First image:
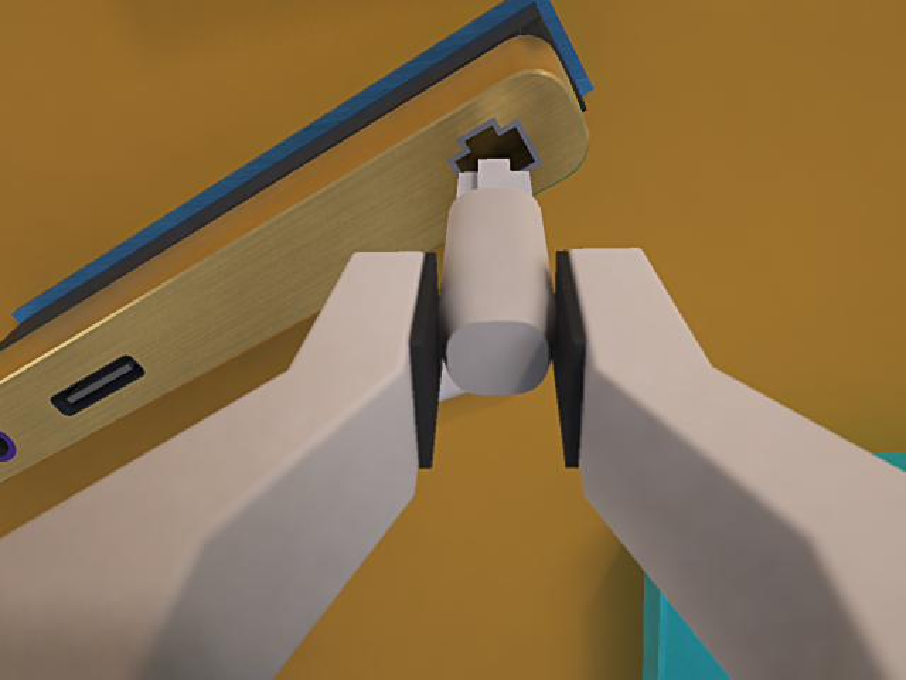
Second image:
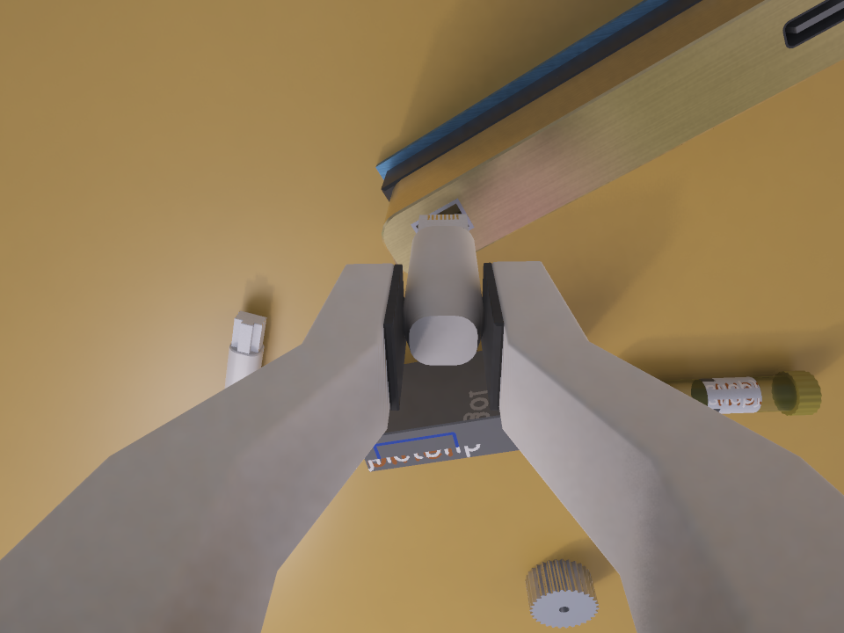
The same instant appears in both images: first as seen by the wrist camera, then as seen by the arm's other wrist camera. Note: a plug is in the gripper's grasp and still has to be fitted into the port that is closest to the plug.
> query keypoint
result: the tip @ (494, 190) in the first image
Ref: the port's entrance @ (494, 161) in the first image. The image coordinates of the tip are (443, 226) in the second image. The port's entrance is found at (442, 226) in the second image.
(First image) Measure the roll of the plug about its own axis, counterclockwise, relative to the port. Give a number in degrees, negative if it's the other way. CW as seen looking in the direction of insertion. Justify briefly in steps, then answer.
Across its tip, its midline runs from (459, 191) to (528, 189)
Matched to the port, that would run from (464, 206) to (524, 173)
So it's rolled about 29° clockwise
=> -29
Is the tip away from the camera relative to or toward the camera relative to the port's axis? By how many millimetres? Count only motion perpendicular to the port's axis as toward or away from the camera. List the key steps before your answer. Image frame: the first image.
The first image: tip at (494, 190), port at (494, 161)
The second image: tip at (443, 226), port at (442, 226)
Let g be the gap along the axis, d the offset away from the first image's camera, and s the offset to the right in the first image
s ≈ -0.2 mm
In the first image it looks 4.7 mm out along the axis: 0.31 g + 0.95 d = 4.7
In the second image it looks 0.2 mm out along the axis: 0.35 g - 0.94 d = 0.2
Solving: g = 7.4 mm, d = 2.5 mm
=> Away, 2.5 mm
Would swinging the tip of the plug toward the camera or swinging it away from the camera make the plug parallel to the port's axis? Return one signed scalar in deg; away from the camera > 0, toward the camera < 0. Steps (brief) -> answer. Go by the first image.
If it were straight, the plug would be seen about 20° from end-on
It's seen about 20° from end-on
Its tail end leans 20 - 20 = 0°
=> 0
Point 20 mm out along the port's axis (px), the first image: (495, 203)
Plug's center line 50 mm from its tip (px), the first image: (497, 350)
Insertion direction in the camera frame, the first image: [0.03, -0.51, 0.86]
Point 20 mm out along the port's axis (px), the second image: (442, 257)
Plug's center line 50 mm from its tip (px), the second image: (443, 335)
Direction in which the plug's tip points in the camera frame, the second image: [0.04, -0.51, 0.86]
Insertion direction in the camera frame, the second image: [0.03, -0.51, 0.86]
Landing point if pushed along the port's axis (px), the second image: (443, 216)
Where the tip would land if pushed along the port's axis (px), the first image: (494, 175)
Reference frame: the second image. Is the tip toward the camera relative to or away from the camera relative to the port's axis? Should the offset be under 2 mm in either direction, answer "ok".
Toward
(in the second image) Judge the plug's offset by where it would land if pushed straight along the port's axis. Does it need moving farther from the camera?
Yes.
